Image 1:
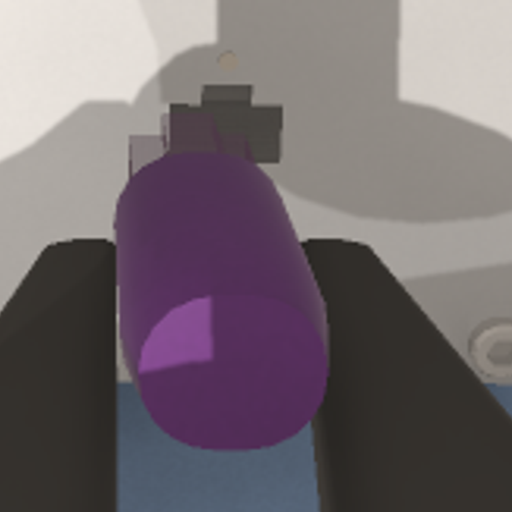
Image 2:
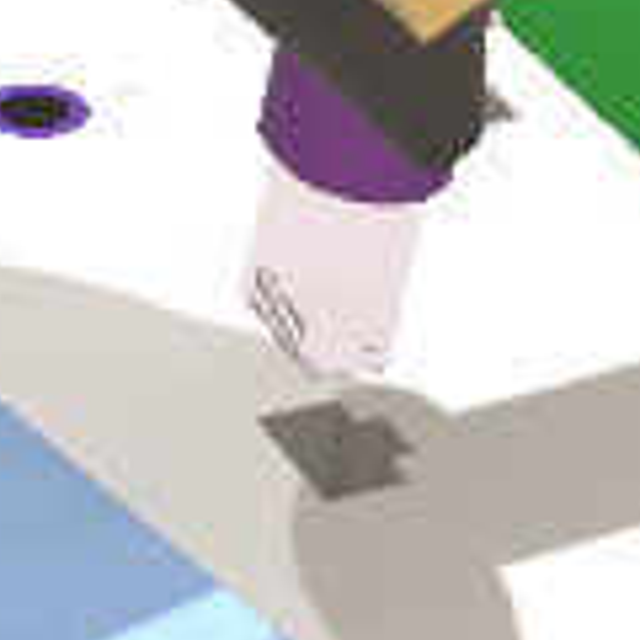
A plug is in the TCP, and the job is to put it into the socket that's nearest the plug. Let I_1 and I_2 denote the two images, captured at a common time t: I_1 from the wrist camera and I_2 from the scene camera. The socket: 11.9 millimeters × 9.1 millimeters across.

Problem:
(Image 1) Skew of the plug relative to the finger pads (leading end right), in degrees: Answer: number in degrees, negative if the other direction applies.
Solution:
-1
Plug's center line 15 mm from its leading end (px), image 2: (352, 157)

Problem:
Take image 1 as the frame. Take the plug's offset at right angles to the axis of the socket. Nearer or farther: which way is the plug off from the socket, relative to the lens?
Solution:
Nearer

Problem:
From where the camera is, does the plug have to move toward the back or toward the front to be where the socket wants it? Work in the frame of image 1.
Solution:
back
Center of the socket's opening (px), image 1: (225, 134)
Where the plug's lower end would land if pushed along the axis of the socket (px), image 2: (306, 417)
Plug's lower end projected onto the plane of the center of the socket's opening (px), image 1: (182, 132)
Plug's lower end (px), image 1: (186, 165)
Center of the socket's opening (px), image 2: (331, 449)

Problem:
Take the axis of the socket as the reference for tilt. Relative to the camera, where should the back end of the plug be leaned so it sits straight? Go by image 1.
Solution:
Away from the camera

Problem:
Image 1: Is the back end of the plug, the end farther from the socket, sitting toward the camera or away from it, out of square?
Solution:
Toward the camera
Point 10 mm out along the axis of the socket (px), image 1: (234, 181)

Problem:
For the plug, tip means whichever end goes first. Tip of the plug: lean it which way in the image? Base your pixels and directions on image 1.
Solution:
Right

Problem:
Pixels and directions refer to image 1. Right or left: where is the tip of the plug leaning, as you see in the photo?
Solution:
left
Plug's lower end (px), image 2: (311, 336)
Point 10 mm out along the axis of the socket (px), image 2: (339, 334)

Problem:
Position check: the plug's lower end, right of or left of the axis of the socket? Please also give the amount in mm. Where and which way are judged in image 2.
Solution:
Left, 2.0 mm

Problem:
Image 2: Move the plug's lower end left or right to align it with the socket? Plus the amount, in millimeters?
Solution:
Right, 2.0 mm
